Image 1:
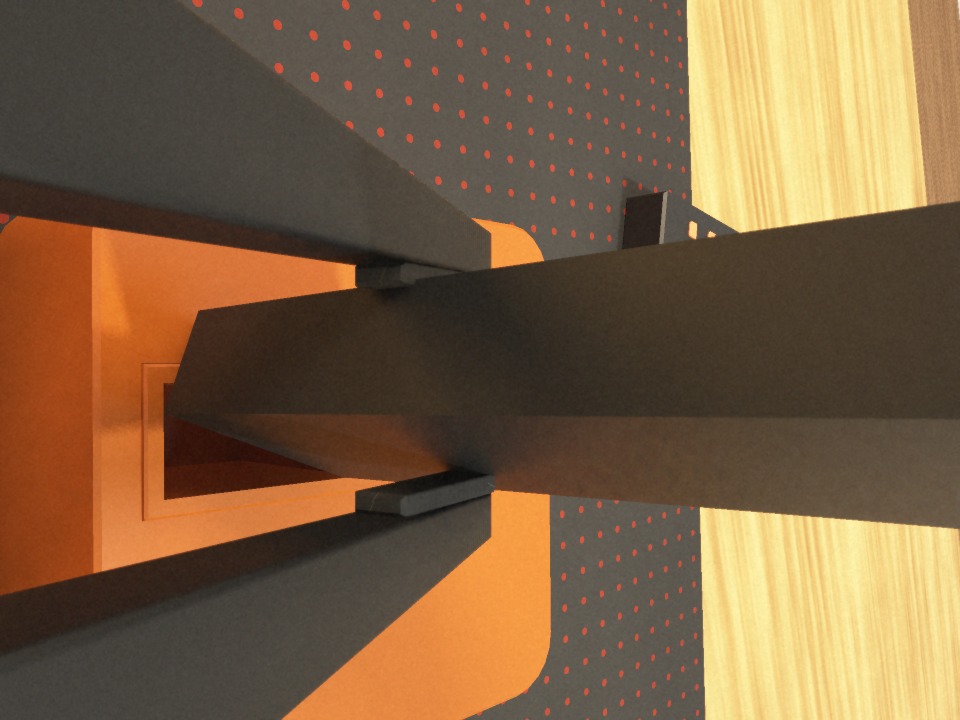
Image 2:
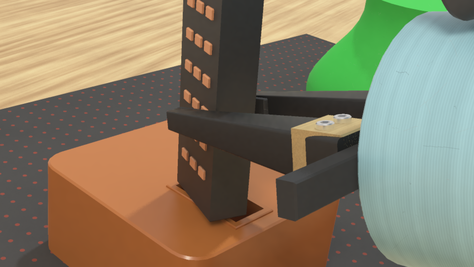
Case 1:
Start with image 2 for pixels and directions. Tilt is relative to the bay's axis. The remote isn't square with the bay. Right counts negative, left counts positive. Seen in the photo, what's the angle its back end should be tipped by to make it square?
-3°
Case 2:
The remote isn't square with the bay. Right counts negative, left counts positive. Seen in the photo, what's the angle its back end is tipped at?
3°
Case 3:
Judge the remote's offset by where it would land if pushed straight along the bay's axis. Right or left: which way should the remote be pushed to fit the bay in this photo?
It should be pushed to the right.
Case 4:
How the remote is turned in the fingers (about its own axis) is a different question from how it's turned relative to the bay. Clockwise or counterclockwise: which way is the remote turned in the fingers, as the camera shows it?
clockwise
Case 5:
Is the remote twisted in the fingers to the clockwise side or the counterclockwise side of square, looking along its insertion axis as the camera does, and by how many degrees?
the clockwise side, 21 degrees
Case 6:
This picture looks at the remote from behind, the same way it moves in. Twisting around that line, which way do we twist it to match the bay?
Counterclockwise.
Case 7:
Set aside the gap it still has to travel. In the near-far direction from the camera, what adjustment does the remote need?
Move it farther from the camera.
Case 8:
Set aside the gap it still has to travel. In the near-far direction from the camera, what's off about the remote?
It's too near the camera.
